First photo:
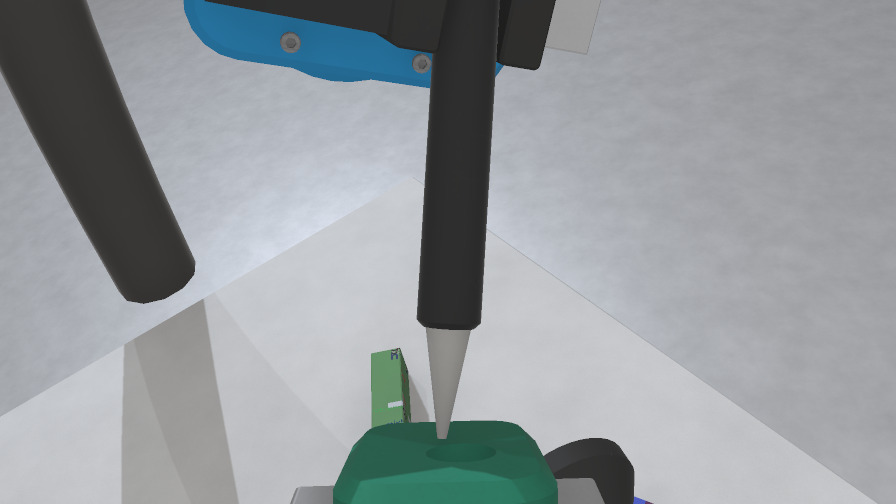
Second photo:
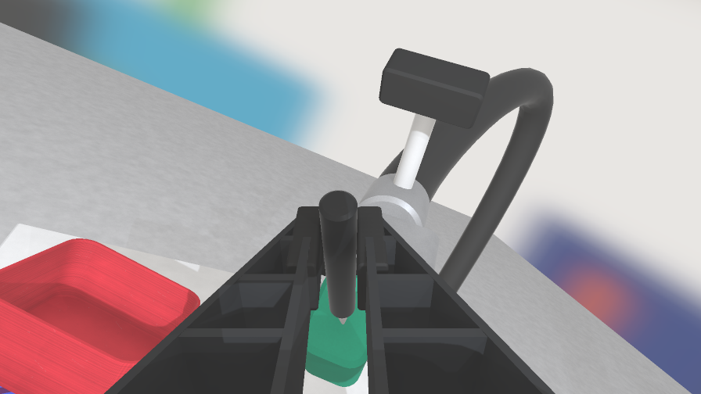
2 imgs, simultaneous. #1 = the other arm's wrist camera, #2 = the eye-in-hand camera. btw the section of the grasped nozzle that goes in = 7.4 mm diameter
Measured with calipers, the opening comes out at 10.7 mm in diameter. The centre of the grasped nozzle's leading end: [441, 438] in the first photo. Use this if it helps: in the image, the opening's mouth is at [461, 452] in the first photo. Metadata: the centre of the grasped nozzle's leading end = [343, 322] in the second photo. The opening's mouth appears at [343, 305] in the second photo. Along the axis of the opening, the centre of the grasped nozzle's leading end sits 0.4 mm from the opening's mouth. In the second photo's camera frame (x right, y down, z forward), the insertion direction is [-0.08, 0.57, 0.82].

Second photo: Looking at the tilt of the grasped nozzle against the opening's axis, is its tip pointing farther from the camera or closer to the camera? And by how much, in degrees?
closer, 1°
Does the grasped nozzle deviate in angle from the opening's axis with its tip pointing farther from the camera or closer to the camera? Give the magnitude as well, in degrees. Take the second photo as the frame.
closer, 1°
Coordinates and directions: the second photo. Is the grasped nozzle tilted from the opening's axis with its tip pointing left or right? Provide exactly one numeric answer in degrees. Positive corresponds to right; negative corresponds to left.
5
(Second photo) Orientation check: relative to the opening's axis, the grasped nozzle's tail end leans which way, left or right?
left
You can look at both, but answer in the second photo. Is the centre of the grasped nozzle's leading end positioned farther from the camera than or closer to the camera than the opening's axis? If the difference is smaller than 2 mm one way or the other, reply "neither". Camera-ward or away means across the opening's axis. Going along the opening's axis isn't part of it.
closer
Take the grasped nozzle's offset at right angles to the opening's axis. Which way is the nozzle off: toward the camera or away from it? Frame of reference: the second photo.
Toward the camera, 8.1 mm.
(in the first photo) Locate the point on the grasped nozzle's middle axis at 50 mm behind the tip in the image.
[460, 128]
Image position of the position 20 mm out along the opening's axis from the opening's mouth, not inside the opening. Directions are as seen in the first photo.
[457, 319]
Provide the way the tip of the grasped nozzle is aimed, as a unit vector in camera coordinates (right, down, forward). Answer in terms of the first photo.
[-0.06, 1.00, -0.01]
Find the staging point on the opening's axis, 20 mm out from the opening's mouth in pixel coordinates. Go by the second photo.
[346, 287]
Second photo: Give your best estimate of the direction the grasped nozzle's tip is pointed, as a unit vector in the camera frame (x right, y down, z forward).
[0.00, 0.60, 0.80]
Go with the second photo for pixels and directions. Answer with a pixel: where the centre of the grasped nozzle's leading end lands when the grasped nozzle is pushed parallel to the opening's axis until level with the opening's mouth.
[342, 323]
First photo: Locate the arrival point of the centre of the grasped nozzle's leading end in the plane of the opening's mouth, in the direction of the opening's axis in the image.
[441, 440]
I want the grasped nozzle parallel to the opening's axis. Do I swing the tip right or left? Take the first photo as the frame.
right
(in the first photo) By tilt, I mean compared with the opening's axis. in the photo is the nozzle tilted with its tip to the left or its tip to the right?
left
